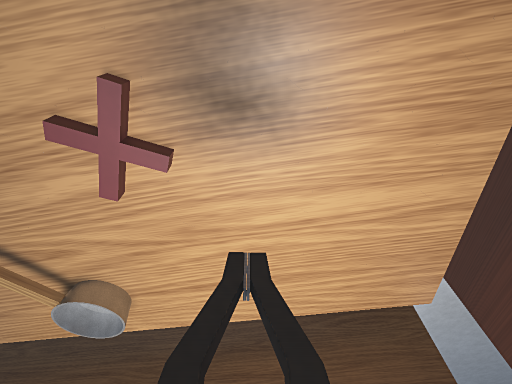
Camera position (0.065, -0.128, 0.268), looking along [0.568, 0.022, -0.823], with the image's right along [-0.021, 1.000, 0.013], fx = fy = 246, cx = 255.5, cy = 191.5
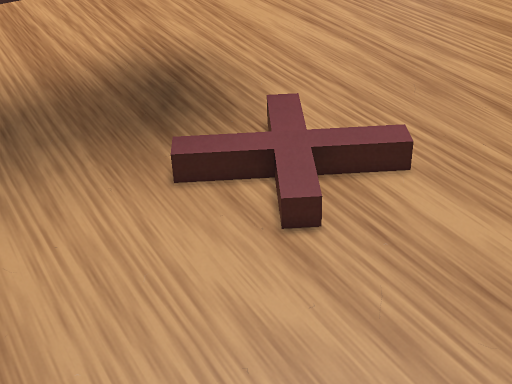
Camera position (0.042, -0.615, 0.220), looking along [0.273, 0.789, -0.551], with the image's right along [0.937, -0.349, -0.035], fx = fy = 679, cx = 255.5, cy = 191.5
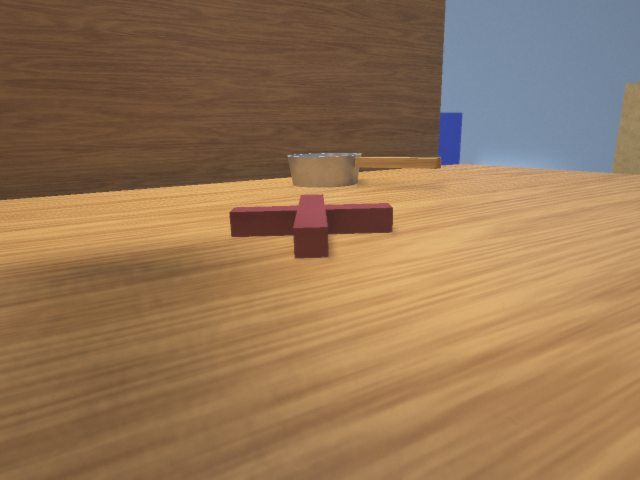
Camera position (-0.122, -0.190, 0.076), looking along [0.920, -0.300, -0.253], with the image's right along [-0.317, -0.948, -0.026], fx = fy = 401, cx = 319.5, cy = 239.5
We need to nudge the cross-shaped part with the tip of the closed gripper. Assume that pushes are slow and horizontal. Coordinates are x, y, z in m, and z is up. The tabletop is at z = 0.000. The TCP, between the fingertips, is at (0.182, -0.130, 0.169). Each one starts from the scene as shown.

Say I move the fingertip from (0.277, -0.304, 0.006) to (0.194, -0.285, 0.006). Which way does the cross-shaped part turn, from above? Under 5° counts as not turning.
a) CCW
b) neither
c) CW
b

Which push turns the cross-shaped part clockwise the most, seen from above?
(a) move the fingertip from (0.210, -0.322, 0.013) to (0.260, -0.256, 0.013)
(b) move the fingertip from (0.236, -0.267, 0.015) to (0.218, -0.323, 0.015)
(b)

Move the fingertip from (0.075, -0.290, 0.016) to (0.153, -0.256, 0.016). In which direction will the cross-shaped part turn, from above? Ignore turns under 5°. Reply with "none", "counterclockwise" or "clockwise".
clockwise

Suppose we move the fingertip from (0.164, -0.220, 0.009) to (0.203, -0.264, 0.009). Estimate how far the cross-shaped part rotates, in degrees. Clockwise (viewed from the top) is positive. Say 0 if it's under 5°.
27

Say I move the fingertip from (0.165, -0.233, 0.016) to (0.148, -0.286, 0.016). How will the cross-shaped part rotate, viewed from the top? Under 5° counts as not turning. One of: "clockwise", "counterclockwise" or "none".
counterclockwise

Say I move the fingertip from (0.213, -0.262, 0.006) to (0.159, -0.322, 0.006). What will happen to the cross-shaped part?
It slides, and turns clockwise by about 35° (seen from above).

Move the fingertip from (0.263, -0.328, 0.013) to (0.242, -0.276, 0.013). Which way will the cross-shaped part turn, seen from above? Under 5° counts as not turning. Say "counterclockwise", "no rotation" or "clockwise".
counterclockwise

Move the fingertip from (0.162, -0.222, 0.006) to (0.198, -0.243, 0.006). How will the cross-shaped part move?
It slides, and turns clockwise by about 20° (seen from above).

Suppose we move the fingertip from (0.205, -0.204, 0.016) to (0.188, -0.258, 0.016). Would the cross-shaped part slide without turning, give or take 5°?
Yes

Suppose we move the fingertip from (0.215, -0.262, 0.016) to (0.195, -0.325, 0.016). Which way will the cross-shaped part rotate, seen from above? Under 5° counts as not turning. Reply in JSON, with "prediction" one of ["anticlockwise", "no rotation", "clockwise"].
{"prediction": "clockwise"}

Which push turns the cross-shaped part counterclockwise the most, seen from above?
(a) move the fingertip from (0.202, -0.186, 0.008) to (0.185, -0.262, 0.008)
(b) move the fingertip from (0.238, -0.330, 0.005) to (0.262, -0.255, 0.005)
(b)
